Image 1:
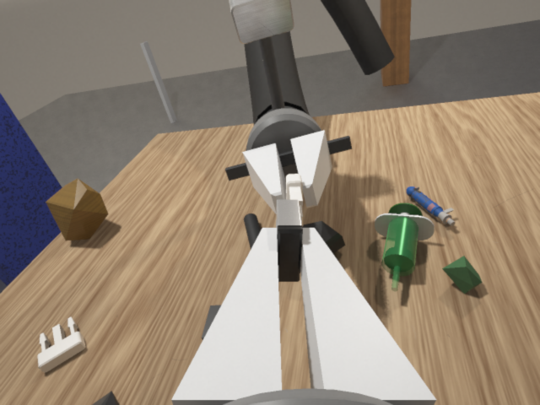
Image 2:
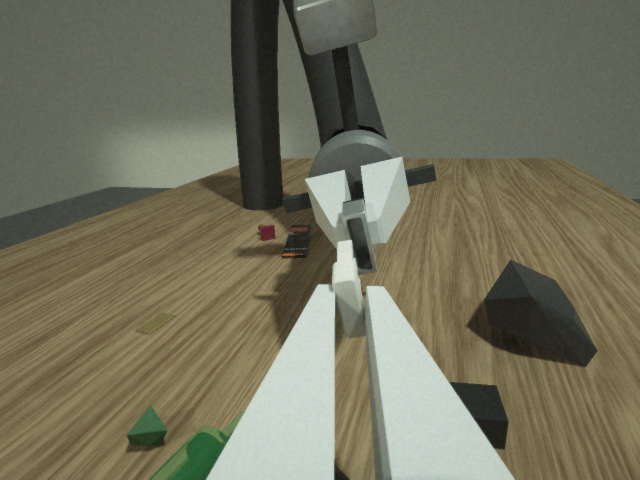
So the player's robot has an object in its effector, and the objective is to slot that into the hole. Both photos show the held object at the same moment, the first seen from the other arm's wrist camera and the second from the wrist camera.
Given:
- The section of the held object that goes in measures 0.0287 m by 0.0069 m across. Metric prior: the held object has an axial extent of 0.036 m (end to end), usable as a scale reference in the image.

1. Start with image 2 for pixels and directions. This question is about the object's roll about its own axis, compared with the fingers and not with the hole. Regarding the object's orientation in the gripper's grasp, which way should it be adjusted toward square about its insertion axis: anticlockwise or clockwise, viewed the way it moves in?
Clockwise
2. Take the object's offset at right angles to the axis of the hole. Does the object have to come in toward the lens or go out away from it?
in
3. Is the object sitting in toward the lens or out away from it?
out
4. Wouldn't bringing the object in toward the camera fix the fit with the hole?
Yes
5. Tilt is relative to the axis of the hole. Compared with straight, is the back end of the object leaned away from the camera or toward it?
Away from the camera
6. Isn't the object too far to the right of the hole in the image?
No
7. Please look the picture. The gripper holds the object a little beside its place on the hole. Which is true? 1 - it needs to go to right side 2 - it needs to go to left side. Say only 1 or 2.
1
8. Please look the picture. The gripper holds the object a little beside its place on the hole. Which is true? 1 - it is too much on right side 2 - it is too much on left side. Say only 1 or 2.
2
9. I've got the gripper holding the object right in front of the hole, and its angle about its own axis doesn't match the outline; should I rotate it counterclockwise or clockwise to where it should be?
Rotate it 2° counterclockwise.
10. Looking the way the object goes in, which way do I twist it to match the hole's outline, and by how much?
Counterclockwise, 2°
